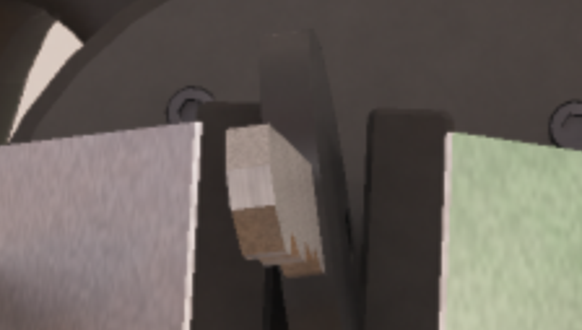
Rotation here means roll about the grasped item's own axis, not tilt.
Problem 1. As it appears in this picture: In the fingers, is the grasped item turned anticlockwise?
Yes
